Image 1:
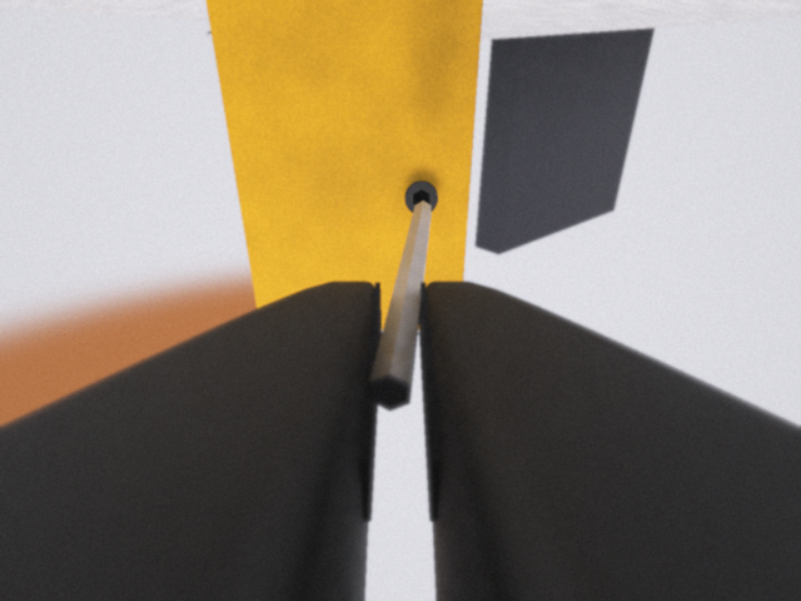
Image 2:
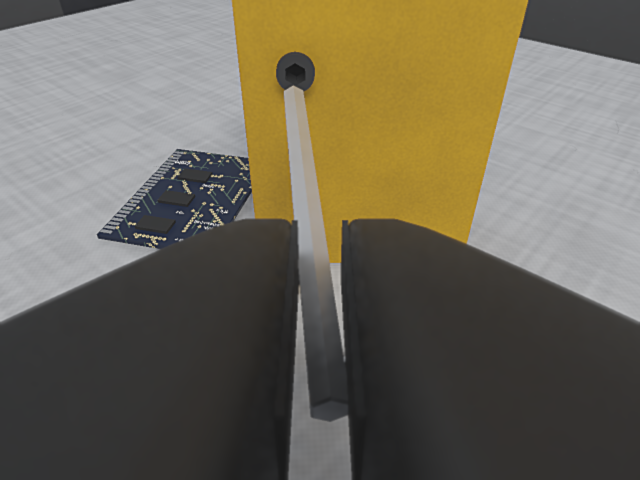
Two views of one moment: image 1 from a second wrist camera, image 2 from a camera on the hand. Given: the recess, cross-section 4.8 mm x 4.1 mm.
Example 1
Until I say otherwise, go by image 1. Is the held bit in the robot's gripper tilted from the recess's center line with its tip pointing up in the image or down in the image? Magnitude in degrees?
Down, 1.2 deg
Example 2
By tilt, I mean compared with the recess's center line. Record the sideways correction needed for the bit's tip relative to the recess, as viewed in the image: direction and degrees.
Left, 5.2°
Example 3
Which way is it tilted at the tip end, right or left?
right
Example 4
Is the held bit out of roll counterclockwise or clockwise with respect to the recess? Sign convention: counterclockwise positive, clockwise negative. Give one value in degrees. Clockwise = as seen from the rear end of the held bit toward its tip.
0.0
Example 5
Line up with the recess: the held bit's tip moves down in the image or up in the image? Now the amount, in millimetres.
Down, 0.1 mm
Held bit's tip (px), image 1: (423, 210)
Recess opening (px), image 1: (421, 199)
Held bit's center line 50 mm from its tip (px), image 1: (404, 312)
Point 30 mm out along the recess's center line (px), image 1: (428, 239)
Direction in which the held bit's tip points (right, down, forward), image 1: [0.09, -0.43, 0.90]
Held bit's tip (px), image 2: (293, 95)
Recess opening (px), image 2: (295, 74)
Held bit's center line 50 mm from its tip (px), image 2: (315, 283)
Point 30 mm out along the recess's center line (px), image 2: (288, 145)
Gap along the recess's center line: 10.2 mm
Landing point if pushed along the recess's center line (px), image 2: (295, 75)
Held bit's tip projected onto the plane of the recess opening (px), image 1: (421, 198)
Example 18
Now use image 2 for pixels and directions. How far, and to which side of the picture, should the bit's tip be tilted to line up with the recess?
5.3° to the right
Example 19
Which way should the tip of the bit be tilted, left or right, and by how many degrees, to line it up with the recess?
Right, 5.3 degrees
